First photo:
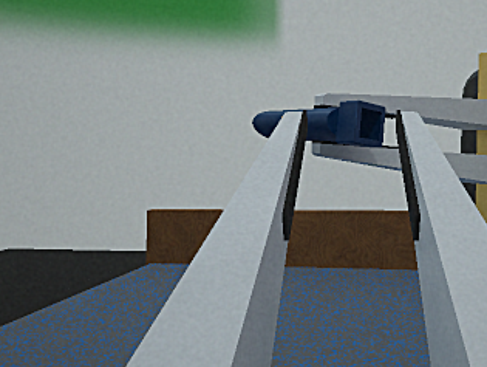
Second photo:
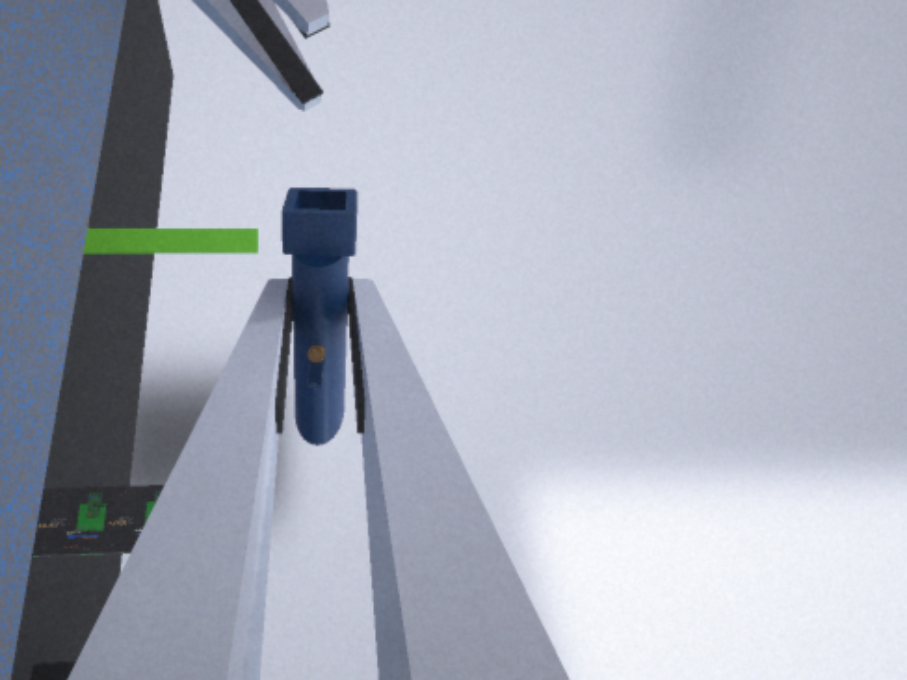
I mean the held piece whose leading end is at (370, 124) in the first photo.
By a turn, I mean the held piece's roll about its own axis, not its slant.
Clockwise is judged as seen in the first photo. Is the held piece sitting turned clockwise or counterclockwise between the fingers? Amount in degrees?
clockwise, 3 degrees
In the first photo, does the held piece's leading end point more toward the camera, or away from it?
toward
